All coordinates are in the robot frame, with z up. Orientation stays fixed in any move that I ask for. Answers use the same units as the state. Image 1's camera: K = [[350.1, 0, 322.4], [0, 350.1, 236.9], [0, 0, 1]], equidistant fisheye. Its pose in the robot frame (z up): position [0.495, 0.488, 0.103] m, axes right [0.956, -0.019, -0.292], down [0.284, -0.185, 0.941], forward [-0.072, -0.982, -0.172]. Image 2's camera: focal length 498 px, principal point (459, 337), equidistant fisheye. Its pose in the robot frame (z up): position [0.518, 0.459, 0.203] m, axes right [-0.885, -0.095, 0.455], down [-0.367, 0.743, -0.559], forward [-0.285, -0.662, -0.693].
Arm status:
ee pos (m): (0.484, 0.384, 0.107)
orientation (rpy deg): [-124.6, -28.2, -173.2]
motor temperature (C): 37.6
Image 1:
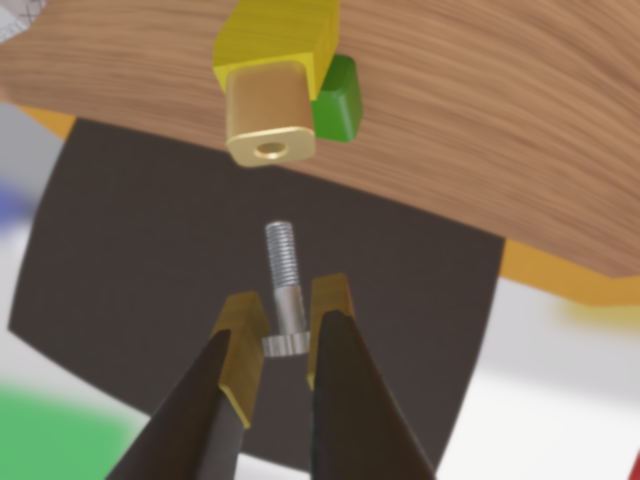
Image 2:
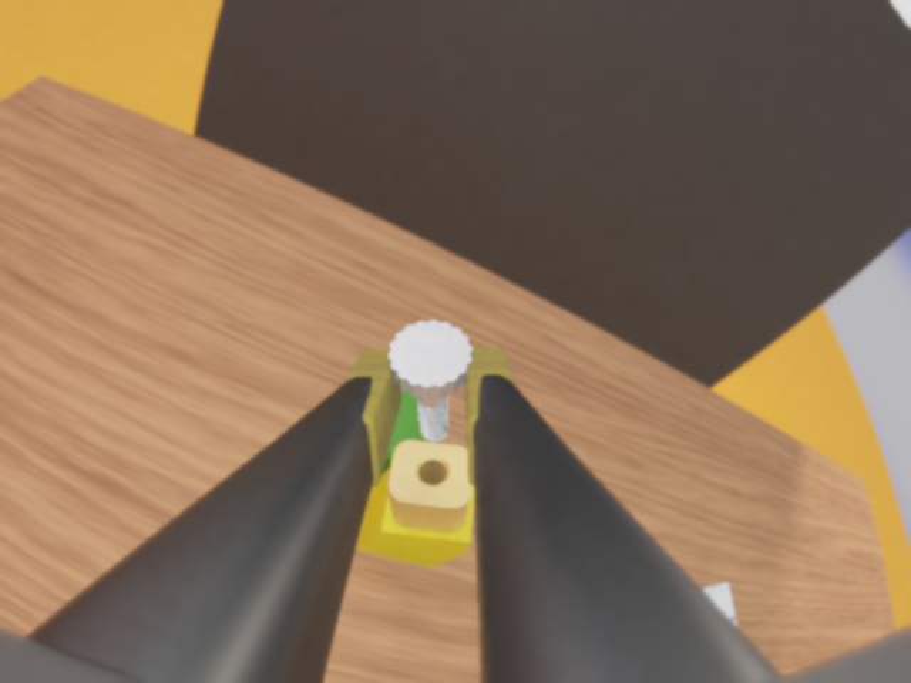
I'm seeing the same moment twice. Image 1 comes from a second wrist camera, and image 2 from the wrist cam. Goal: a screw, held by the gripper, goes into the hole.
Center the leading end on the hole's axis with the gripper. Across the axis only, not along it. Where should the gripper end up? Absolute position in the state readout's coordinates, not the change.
(0.484, 0.385, 0.107)
